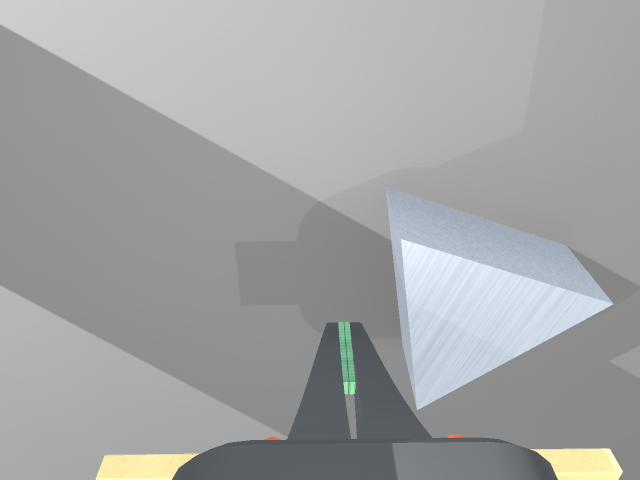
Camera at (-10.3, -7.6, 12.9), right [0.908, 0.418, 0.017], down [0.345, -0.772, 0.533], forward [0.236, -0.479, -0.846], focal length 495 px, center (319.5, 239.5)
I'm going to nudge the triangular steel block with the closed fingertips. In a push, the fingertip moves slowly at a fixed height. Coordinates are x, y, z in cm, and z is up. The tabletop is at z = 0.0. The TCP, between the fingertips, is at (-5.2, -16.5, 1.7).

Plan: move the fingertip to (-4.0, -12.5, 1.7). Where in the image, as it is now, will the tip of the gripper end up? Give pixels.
(450, 237)

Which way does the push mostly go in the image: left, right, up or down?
right

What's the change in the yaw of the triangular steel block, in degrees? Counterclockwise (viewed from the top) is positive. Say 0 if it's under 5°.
-36

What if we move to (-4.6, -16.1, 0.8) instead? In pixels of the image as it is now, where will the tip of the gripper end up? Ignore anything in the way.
(367, 302)

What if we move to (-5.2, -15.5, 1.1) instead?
(358, 288)
